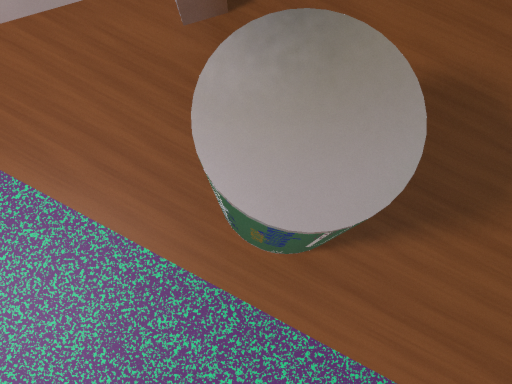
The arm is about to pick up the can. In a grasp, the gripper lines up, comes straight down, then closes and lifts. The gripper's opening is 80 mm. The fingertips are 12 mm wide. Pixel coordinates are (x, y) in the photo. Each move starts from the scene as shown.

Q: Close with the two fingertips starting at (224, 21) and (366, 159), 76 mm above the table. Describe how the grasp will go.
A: A finger hits the can on the way in.

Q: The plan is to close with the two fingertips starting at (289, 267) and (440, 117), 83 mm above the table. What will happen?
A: It slips out as the fingers close.

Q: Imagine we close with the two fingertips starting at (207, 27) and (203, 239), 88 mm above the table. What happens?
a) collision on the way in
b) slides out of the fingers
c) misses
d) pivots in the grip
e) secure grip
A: b

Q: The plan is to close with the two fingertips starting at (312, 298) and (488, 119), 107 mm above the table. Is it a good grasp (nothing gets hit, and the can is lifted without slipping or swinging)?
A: No.

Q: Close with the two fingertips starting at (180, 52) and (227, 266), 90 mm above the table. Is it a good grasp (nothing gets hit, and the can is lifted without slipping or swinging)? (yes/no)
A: no

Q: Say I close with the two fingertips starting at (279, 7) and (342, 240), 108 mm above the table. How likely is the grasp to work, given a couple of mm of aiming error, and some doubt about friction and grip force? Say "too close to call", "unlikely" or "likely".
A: too close to call
